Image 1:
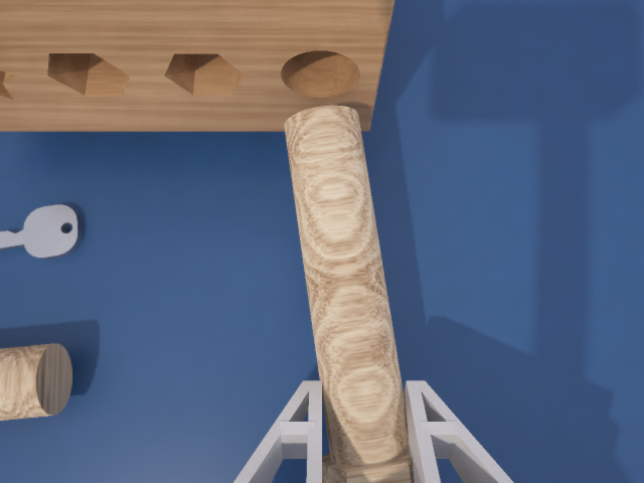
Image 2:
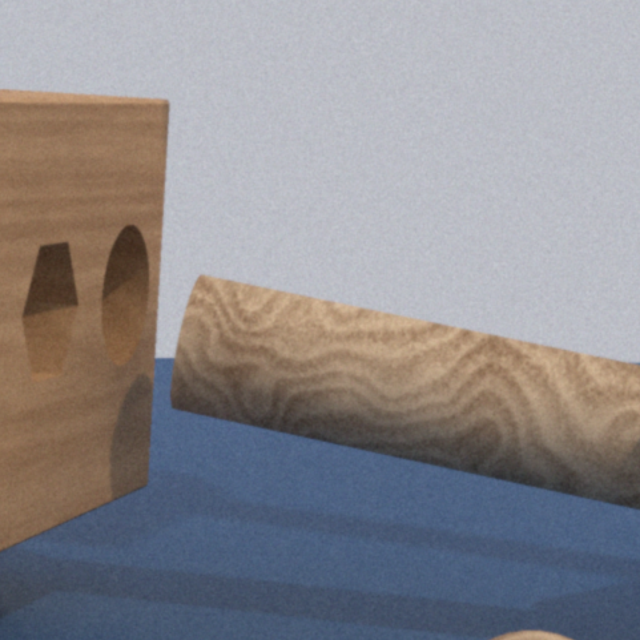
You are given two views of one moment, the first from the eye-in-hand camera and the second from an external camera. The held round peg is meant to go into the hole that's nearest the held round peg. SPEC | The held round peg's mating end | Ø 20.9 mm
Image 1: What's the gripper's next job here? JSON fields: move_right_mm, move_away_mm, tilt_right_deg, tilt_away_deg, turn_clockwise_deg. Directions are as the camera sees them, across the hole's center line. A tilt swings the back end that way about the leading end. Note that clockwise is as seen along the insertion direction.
{"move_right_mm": -0.3, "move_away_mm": -6.3, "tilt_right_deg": -8, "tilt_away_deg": -8, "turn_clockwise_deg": 0}
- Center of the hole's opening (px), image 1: (320, 75)
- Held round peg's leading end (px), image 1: (321, 121)
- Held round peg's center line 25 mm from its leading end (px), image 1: (334, 208)
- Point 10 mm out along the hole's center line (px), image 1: (320, 108)
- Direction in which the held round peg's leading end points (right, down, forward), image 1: [-0.14, -0.98, 0.13]
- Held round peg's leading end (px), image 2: (188, 341)
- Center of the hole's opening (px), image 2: (126, 295)
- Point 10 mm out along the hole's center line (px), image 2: (188, 300)
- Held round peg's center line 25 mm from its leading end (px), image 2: (349, 376)
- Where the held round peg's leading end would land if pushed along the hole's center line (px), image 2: (124, 335)
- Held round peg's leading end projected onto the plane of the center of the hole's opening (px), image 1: (321, 88)
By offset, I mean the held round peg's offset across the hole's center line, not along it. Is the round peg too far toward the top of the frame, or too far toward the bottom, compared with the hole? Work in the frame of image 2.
Too far toward the bottom
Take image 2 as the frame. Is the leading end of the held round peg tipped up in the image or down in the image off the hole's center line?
Up
